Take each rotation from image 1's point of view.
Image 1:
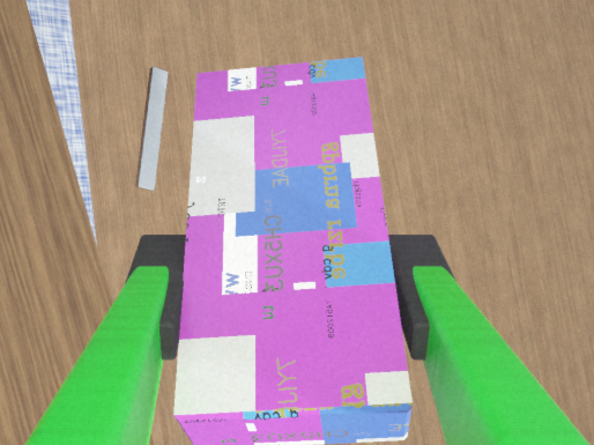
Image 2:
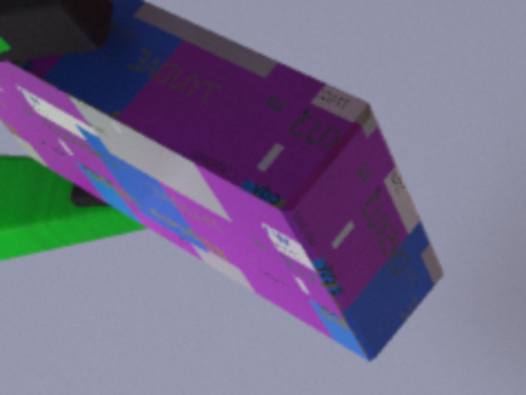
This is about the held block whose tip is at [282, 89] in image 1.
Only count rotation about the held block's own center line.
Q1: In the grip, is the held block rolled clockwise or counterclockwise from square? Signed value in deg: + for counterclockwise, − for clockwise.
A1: 7
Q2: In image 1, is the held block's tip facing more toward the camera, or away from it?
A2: Away
